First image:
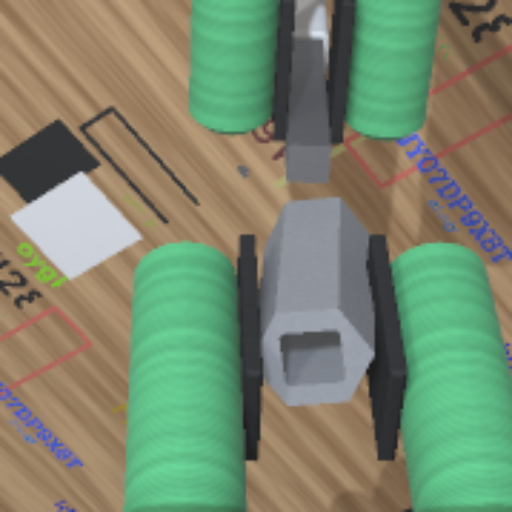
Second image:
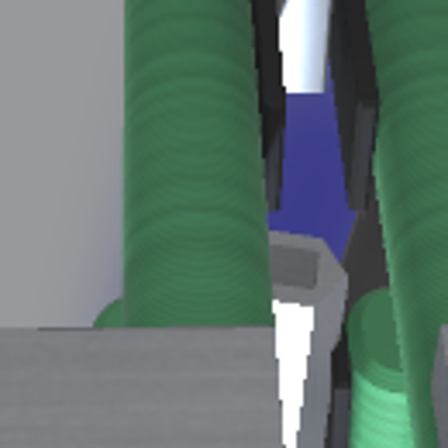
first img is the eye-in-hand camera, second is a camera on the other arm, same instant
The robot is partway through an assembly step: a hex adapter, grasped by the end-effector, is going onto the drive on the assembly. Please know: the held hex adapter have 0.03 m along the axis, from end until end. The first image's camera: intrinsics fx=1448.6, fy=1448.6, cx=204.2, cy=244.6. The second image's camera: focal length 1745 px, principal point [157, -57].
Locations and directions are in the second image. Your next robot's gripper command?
Tilt the hex adapter's tail end 3° right and 9° away from the camera, pivoting on its leading end. Turn it 10° clockwise, as seen from its tail end. Shift the hex adapter 1 mm left and 5 mm away from the camera. Then guide it straight on.
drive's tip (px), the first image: [308, 164]
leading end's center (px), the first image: [318, 240]
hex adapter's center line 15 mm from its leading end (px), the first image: [315, 295]
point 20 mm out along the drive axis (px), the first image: [312, 242]
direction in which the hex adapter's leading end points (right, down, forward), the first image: [0.09, -0.44, 0.89]
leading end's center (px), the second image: [288, 265]
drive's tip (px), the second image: [294, 72]
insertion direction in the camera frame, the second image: [-0.01, -0.77, -0.63]
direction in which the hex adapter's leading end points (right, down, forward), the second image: [0.06, -0.86, -0.51]
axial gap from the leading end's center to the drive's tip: 26 mm
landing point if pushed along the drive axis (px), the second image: [299, 102]
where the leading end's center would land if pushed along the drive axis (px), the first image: [311, 136]
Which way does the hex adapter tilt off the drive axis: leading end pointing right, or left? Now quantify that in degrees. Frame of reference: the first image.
3° right
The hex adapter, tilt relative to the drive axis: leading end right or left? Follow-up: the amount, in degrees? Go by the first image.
3° right
